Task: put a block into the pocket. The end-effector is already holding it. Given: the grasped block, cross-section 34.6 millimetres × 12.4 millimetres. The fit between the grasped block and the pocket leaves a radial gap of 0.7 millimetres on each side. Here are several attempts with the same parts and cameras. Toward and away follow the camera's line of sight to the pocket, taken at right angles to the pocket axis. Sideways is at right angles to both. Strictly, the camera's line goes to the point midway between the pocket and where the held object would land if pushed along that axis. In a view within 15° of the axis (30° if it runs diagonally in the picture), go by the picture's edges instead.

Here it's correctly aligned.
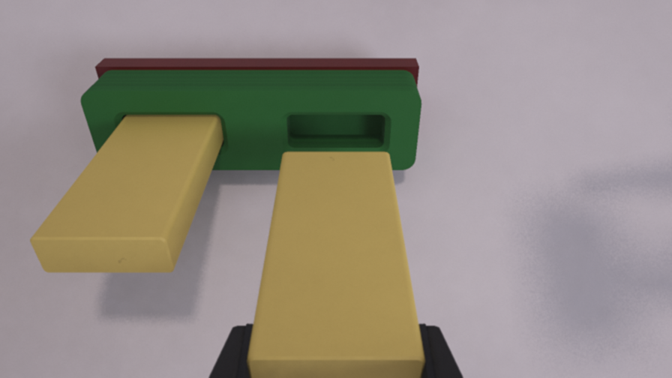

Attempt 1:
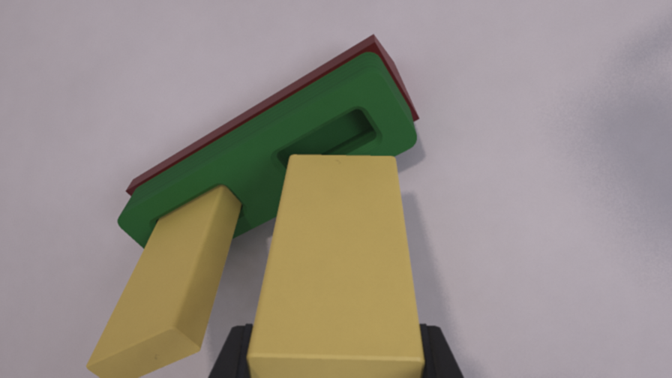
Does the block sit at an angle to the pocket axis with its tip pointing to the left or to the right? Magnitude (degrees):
right, 1°
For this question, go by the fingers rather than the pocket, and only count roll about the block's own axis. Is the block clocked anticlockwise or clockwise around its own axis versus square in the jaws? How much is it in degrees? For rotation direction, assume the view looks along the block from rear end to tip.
0°
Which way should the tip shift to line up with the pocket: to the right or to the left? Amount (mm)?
left, 5.9 mm
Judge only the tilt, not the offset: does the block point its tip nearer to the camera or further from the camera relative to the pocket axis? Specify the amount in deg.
further, 1°
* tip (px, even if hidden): (342, 170)

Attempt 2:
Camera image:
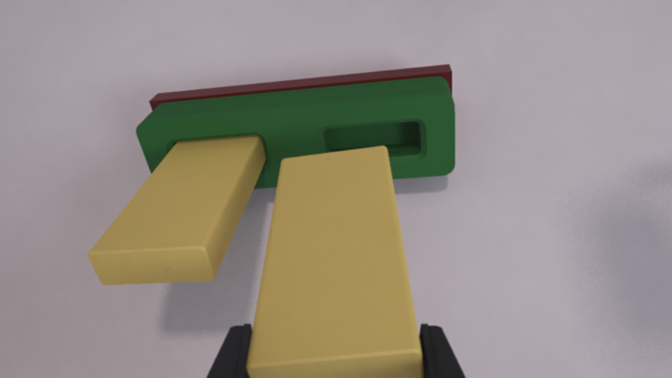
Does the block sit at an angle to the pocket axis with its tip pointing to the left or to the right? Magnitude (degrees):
left, 5°
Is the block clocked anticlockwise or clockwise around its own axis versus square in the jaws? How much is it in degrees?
anticlockwise, 9°
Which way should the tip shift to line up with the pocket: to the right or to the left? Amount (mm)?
right, 11.7 mm
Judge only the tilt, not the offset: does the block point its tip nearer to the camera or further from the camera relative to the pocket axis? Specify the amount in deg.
nearer, 3°
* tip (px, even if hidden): (335, 167)

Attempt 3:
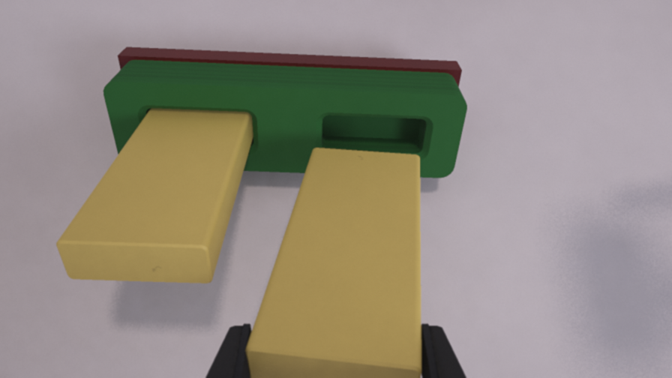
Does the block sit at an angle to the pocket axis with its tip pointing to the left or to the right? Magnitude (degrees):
right, 8°
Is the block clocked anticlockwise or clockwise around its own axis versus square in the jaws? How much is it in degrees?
0°
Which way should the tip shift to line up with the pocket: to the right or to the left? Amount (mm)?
right, 3.9 mm
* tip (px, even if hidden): (365, 166)

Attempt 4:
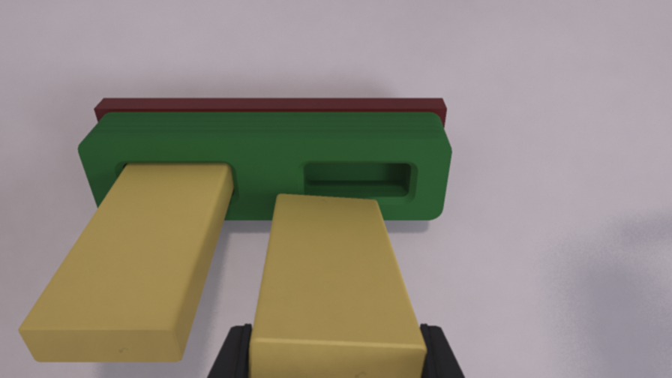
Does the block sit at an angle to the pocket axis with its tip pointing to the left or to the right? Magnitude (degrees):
left, 3°
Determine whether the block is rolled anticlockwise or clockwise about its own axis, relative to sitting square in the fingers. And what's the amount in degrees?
clockwise, 5°
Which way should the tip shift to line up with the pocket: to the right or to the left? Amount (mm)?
right, 10.6 mm
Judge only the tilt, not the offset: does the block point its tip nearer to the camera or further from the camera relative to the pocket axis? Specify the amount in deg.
further, 14°
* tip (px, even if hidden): (326, 212)

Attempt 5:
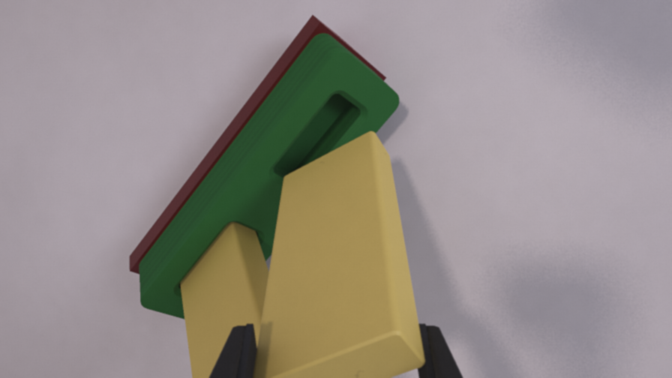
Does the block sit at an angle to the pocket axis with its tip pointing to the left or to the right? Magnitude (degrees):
right, 17°
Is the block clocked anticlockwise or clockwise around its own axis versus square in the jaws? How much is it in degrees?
anticlockwise, 31°
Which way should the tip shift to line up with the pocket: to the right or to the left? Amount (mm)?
left, 0.7 mm
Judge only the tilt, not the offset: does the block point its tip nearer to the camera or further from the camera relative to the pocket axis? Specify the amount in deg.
further, 10°
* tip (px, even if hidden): (335, 167)
